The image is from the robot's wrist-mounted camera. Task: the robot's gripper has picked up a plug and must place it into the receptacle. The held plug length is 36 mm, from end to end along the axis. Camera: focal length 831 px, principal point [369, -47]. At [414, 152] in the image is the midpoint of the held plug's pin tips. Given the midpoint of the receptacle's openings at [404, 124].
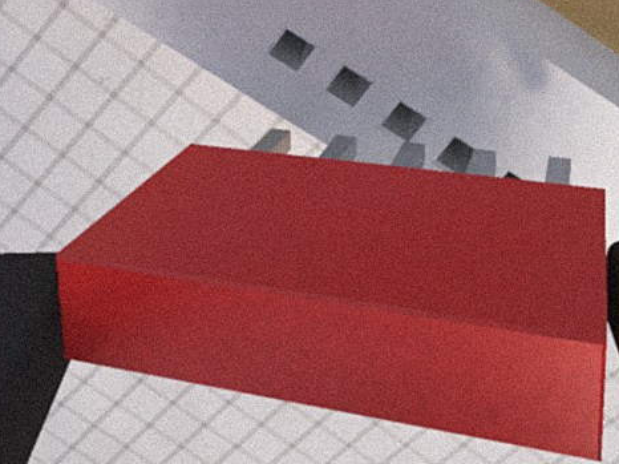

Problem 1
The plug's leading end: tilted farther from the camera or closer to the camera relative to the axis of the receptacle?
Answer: farther
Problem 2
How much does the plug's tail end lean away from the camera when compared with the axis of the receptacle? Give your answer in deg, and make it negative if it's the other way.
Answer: -9
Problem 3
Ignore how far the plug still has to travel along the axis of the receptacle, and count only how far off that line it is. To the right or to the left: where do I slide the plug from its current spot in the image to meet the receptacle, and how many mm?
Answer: To the left, 1 mm
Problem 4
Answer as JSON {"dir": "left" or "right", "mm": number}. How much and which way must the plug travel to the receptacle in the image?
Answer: {"dir": "left", "mm": 1}
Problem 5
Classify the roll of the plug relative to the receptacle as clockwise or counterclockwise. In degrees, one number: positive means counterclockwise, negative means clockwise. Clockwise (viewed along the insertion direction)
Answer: 36
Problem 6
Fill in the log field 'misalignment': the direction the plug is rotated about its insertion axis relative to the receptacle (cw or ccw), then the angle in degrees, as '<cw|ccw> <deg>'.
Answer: ccw 36
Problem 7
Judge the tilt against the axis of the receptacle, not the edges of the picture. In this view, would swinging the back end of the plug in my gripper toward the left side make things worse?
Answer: Yes
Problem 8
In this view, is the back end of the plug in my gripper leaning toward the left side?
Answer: Yes
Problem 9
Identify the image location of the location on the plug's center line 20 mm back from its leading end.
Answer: [366, 240]
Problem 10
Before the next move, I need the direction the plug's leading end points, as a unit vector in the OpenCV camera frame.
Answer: [0.26, -0.17, 0.95]
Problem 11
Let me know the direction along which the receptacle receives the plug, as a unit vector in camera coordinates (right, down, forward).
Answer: [0.06, -0.32, 0.95]
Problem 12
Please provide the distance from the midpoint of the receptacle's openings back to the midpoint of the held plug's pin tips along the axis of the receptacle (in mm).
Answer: 5
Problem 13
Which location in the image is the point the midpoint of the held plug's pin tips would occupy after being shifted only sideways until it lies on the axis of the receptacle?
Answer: [403, 148]
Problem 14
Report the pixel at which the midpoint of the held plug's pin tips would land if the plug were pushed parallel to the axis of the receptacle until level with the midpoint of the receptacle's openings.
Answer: [414, 128]
